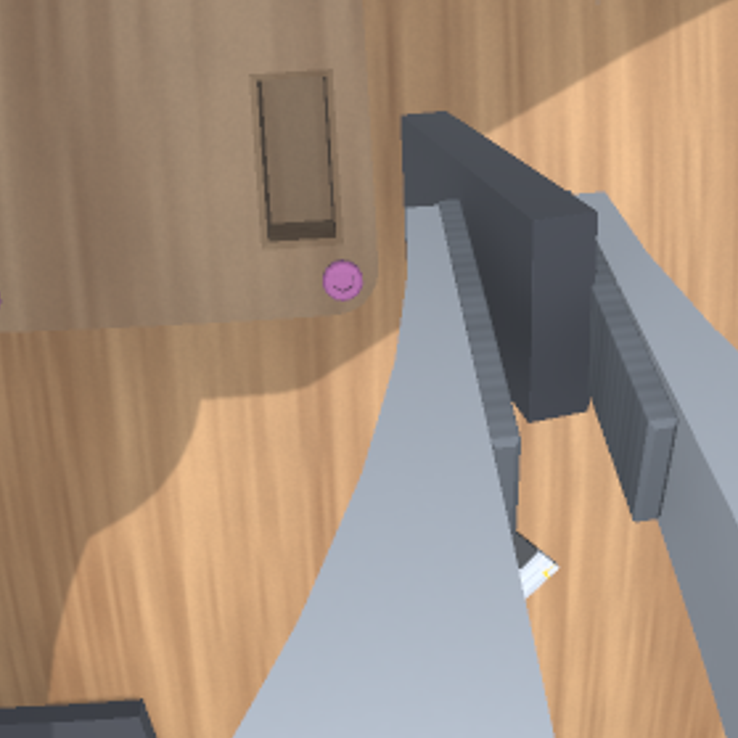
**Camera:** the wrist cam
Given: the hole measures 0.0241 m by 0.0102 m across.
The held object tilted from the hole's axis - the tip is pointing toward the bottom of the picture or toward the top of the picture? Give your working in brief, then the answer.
Tip at (425, 186)
30 mm back along its center line: (505, 264)
If it were straight, that would be at (465, 222)
The difference has a component of 44.1 px toward the bottom of the picture
At about 9.56 px/mm, that's 44.1 / 9.56 = 4.6 mm
Its tail end leans asin(4.6 / 30) = 9° that way, so its tip points toward the top of the picture
Answer: Up

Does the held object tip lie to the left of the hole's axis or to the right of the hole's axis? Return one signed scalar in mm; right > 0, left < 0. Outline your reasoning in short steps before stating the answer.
Tip at (425, 186), hole at (296, 160)
Gap along the axis ≈ 14.6 mm
Pushed straight in, it lands at (412, 174)
Its miss has a component of 116.1 px right
Scale that way ≈ 6.76 px/mm
Offset = 116.1 / 6.76 = 17.2 mm
Answer: 17.2

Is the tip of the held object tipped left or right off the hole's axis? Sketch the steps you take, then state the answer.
Tip at (425, 186)
30 mm back along its center line: (505, 264)
If it were straight, that would be at (465, 222)
The difference has a component of 42.0 px right
At about 9.52 px/mm, that's 42.0 / 9.52 = 4.4 mm
Its tail end leans asin(4.4 / 30) = 8° that way, so its tip points left
Answer: Left

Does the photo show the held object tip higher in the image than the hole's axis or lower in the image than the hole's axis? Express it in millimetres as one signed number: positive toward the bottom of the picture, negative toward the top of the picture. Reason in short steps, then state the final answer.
Tip at (425, 186), hole at (296, 160)
Gap along the axis ≈ 14.6 mm
Pushed straight in, it lands at (412, 174)
Its miss has a component of 14.9 px toward the bottom of the picture
Scale that way ≈ 6.74 px/mm
Offset = 14.9 / 6.74 = 2.2 mm
Answer: 2.2

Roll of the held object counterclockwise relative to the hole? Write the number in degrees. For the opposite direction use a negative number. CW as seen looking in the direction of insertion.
1

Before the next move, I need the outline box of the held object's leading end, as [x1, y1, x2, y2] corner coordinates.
[400, 110, 449, 259]

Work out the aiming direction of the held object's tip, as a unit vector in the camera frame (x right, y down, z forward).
[-0.20, -0.24, 0.95]
